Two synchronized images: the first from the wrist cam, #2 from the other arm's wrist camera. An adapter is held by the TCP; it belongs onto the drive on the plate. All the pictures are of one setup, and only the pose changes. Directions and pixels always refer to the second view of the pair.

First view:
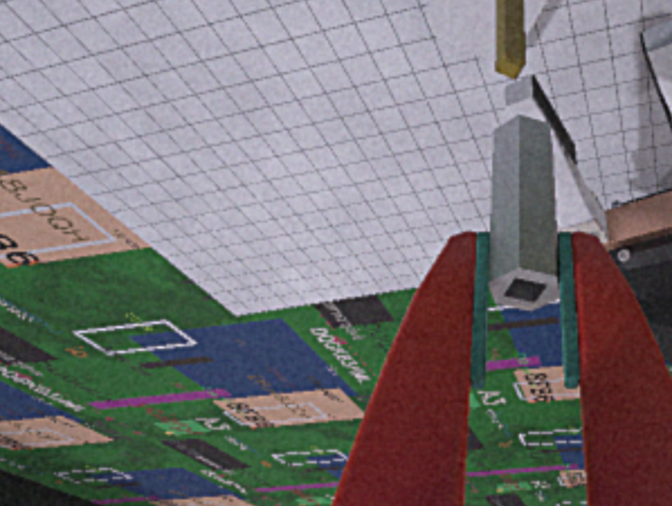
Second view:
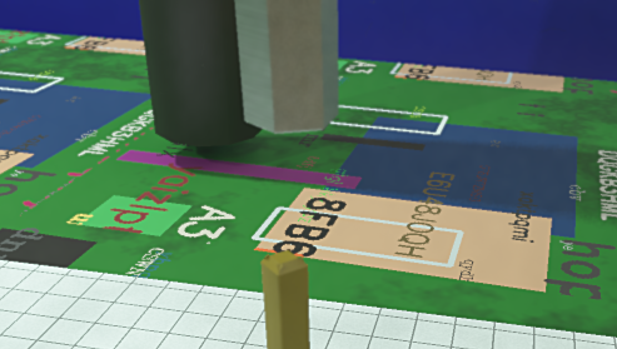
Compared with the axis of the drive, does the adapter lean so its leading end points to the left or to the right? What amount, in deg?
1° right
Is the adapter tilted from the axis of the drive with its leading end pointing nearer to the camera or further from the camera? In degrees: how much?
1° nearer
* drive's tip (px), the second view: (284, 256)

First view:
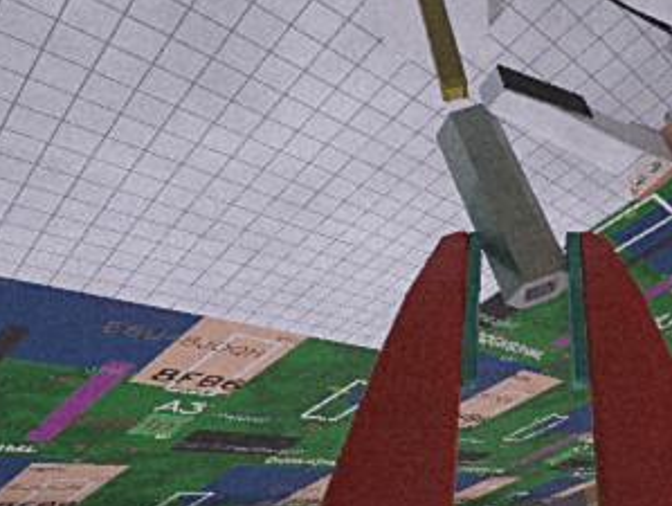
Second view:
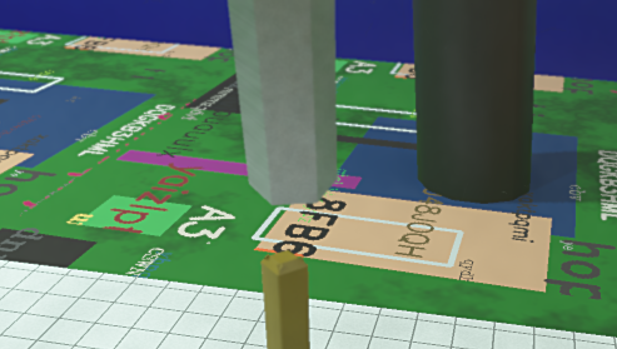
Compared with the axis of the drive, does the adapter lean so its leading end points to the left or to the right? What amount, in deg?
1° right
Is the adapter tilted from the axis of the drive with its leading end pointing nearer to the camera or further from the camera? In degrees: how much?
11° further
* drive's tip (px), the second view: (284, 256)
